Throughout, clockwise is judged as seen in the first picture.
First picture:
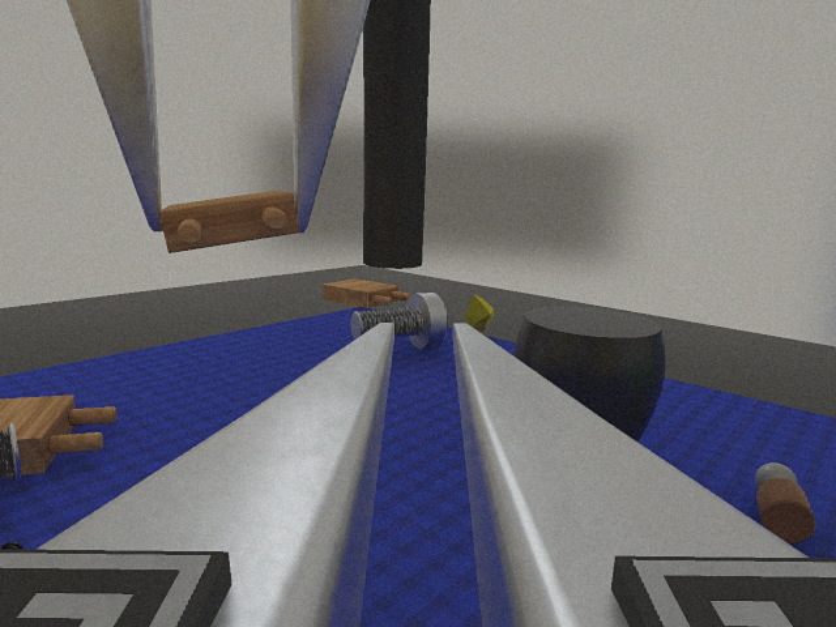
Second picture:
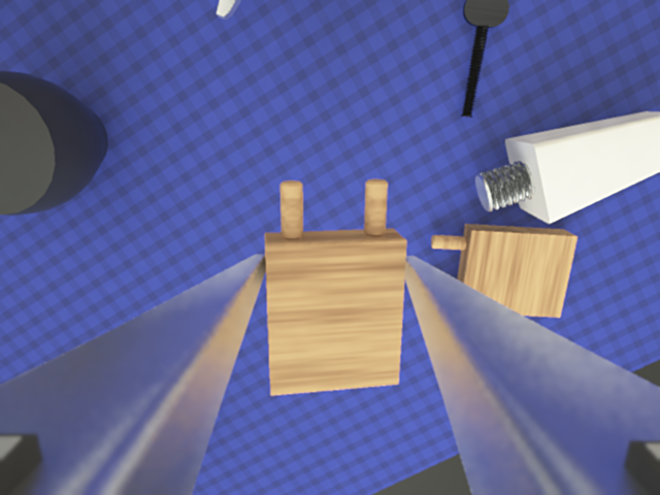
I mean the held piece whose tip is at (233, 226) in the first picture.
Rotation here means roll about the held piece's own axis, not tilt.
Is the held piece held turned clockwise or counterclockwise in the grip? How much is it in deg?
9 degrees counterclockwise

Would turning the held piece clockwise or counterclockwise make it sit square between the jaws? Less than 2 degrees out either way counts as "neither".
clockwise
